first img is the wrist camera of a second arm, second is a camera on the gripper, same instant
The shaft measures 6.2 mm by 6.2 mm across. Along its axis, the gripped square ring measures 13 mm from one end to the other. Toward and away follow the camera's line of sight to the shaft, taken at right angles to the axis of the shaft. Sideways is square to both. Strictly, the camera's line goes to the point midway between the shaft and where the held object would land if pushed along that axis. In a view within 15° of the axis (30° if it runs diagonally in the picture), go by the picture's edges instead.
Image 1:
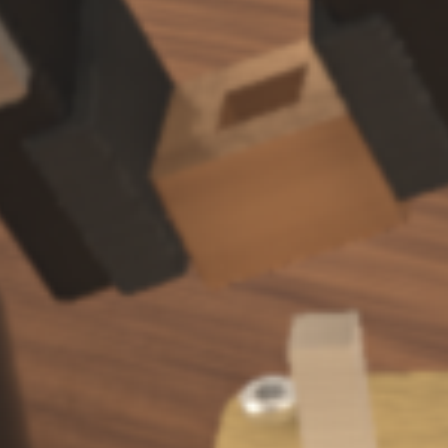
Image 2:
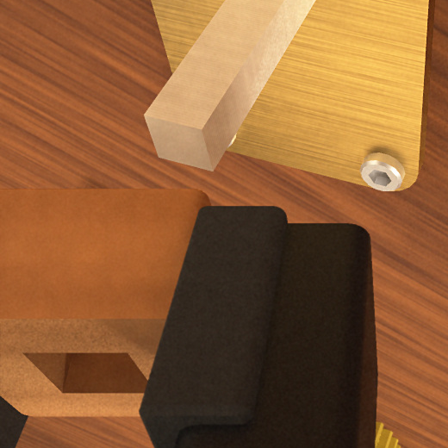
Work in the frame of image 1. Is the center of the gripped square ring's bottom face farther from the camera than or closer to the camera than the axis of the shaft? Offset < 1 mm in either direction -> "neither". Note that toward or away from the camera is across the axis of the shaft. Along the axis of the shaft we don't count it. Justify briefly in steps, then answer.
Image 1: leading end at [315, 208], shaft at [323, 330]
Image 2: leading end at [122, 252], shaft at [179, 144]
Let g be the gap along the axis, d the offset away from image 1's camera, and s the offset to the right in image 1
s ≈ 1.0 mm
In image 1 it looks 11.8 mm out along the axis: 0.85 g + 0.53 d = 11.8
In image 2 it looks 1.0 mm across the axis (right is positive): 0.66 d - 0.75 s = 1.0
Solving: g = 12.2 mm, d = 2.7 mm
=> farther
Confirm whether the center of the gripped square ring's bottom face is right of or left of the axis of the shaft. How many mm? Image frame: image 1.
right, 1.0 mm
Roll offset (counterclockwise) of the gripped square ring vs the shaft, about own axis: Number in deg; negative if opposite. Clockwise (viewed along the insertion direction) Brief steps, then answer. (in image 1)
Across its leading end, its midline runs from [217, 242] to [415, 173]
Matched to the shaft, that would run from [217, 240] to [415, 175]
So it's rolled about 2° counterclockwise
=> 2
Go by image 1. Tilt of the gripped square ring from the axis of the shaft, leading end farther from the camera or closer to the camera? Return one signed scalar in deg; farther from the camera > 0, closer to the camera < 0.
-5
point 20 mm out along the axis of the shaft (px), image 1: [297, 152]
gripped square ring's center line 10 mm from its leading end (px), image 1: [273, 120]
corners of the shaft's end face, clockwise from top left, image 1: [294, 315], [357, 311], [352, 346], [287, 349]
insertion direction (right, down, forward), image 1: [0.07, 0.84, 0.54]
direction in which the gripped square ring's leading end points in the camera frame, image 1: [0.35, 0.81, 0.47]
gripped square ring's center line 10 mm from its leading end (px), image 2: [99, 346]
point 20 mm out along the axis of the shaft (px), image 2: [74, 304]
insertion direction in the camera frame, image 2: [0.29, -0.78, 0.56]
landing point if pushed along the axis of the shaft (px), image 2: [180, 161]
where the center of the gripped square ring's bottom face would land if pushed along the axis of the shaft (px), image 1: [331, 314]
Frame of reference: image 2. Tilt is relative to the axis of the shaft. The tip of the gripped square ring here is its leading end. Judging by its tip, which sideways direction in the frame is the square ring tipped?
Left
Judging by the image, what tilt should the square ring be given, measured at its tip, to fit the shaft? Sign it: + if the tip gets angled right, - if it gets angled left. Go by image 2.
16°
